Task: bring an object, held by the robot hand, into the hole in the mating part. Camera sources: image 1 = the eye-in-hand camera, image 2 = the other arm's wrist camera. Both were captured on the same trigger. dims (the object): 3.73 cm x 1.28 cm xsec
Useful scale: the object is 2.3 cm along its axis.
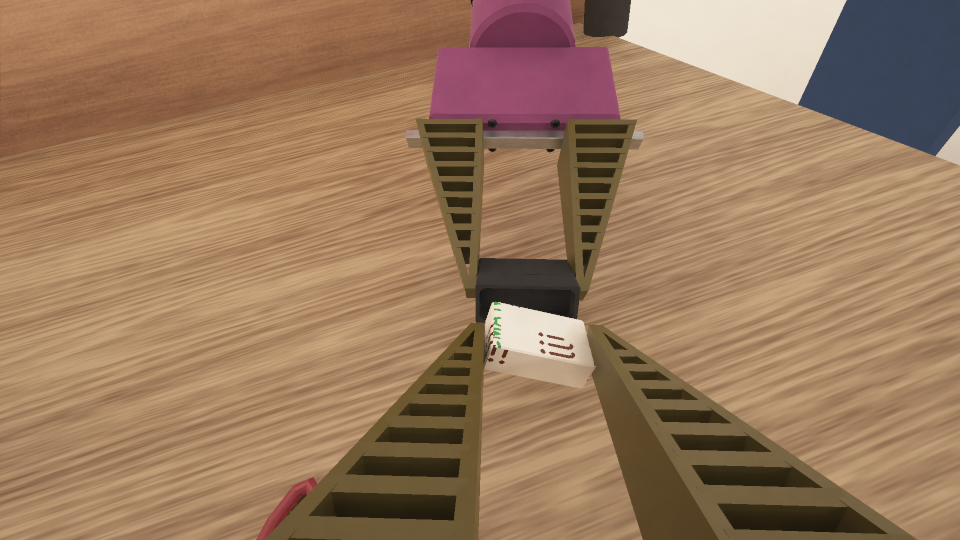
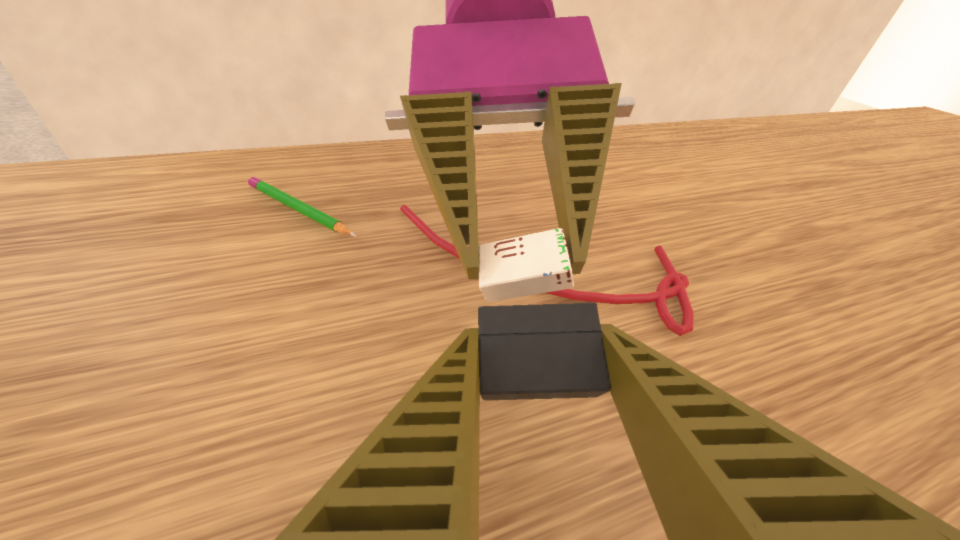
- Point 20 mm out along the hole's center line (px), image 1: x=530, y=331
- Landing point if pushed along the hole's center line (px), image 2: x=529, y=313
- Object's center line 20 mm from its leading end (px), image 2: x=522, y=250
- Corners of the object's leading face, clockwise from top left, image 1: x=493, y=301, x=582, y=320, x=571, y=340, x=486, y=322
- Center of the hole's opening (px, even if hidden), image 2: x=534, y=312
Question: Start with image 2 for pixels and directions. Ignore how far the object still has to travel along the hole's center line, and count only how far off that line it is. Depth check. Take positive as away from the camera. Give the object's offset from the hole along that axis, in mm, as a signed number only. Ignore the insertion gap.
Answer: +1.0
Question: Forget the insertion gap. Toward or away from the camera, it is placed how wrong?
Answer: Too far away from the camera
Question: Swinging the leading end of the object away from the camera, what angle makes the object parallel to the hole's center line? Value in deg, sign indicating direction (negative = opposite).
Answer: +12.2
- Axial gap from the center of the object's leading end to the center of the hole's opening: 11.0 mm
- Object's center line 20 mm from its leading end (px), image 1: x=538, y=361
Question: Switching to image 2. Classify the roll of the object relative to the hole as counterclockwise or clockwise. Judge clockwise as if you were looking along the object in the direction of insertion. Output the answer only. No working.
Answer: Clockwise
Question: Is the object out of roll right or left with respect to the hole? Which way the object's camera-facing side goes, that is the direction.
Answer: Left
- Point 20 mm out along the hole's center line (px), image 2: x=530, y=266
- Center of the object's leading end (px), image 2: x=526, y=287
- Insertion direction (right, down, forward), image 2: [0.02, 0.89, -0.45]
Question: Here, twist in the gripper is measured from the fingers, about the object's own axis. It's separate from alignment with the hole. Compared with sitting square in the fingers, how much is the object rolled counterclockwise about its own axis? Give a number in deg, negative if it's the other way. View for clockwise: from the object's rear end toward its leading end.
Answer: -14.0
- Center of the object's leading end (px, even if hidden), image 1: x=533, y=321
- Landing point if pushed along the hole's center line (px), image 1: x=531, y=308
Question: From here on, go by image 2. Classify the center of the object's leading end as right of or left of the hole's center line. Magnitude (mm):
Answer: Left, 2.3 mm
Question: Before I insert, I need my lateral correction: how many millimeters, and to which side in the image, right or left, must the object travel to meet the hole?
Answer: 2.3 mm, right
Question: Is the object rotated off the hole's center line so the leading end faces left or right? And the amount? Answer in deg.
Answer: Right, 1.4°
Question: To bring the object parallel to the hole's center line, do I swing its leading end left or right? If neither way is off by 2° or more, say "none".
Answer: none
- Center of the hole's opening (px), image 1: x=526, y=305
